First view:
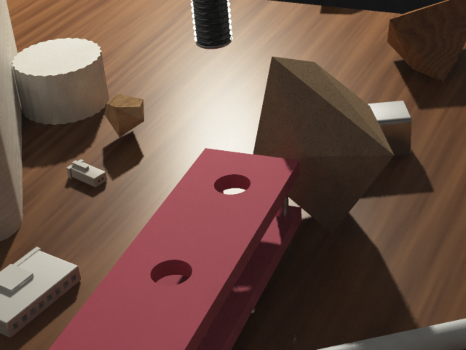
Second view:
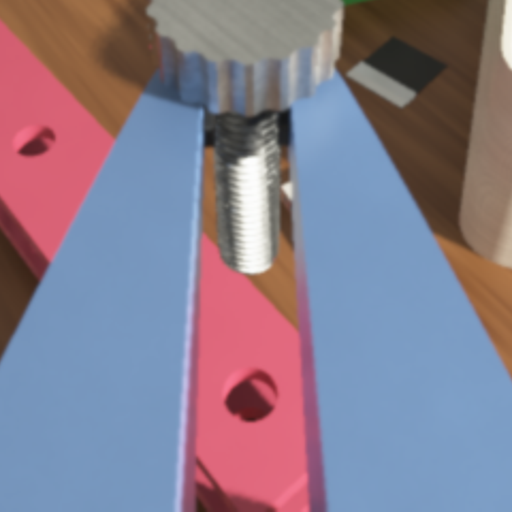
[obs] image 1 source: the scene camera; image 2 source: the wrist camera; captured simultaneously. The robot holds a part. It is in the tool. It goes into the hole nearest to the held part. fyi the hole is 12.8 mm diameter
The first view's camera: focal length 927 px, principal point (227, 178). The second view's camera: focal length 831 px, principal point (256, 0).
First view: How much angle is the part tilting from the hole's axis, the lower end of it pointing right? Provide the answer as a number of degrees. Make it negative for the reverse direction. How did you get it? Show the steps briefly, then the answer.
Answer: Lower end at (213, 42)
10 mm back along its center line: (211, 12)
If it were straight, that would be at (211, 12)
The difference has a component of 0.0 px left
At about 3.24 px/mm, that's 0.0 / 3.24 = 0.0 mm
Its back end leans asin(0.0 / 10) = 0° that way
So: 0
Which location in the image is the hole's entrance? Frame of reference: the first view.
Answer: (232, 184)
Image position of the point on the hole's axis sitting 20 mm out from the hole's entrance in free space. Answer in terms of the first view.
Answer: (227, 133)
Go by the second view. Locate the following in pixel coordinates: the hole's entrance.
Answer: (250, 394)
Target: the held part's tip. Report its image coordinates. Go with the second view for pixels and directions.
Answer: (248, 249)
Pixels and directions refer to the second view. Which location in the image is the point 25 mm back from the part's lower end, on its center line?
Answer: (247, 164)
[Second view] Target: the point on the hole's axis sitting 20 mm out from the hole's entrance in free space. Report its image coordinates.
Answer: (249, 349)
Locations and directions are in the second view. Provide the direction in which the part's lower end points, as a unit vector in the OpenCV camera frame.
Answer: [0.00, 0.78, 0.62]
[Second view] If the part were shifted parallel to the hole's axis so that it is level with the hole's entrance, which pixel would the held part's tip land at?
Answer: (250, 385)
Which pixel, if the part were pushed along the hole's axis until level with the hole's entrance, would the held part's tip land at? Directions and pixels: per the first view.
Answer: (227, 186)
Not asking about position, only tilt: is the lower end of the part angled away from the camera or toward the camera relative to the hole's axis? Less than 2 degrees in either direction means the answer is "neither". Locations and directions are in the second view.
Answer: neither
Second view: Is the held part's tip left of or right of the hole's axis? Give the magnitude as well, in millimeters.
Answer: 0.1 mm left
